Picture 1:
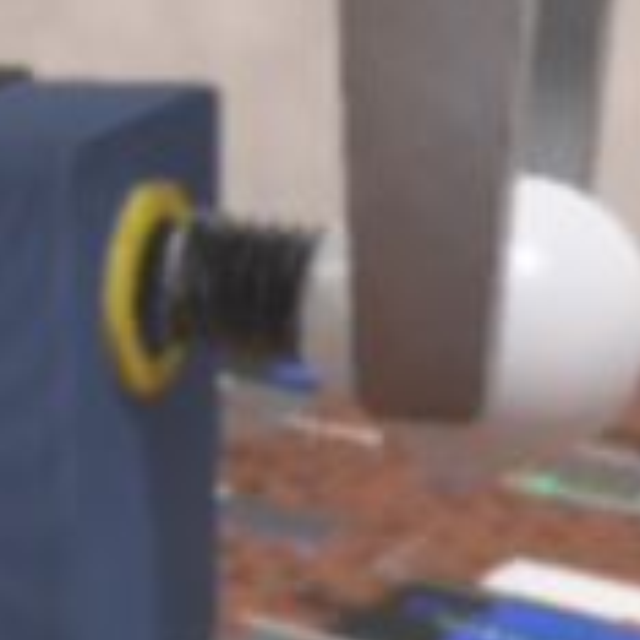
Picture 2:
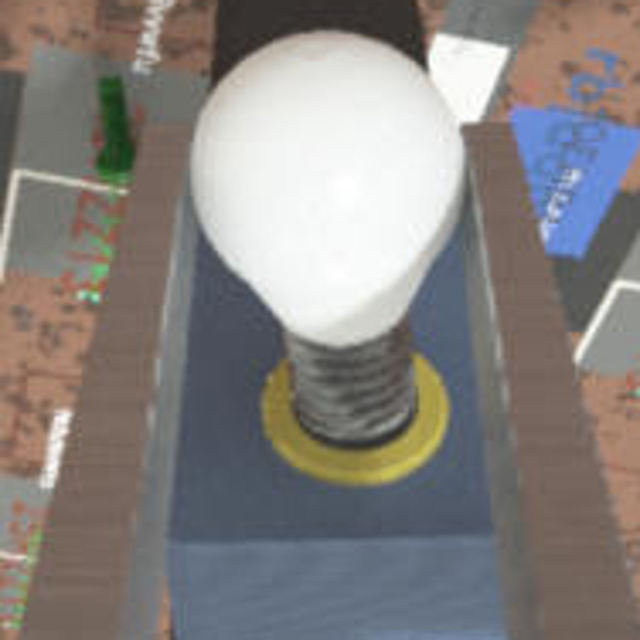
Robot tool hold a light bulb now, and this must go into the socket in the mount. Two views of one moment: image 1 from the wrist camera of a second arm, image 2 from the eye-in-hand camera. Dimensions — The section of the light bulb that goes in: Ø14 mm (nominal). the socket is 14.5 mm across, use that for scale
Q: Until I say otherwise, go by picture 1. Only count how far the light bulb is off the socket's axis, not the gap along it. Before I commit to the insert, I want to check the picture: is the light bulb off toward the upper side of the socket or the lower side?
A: It's off toward the upper side in the picture.

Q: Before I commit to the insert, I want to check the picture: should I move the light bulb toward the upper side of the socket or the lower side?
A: Move it toward the lower side in the picture.

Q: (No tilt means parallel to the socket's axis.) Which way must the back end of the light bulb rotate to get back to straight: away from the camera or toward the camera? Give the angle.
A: Toward the camera, 6°

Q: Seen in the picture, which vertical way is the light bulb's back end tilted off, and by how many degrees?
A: Down, 5°

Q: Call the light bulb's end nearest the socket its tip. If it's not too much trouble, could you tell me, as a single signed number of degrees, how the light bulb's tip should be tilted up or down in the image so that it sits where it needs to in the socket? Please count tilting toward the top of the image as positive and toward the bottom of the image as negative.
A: -5°

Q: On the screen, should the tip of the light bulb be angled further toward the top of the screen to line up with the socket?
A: No
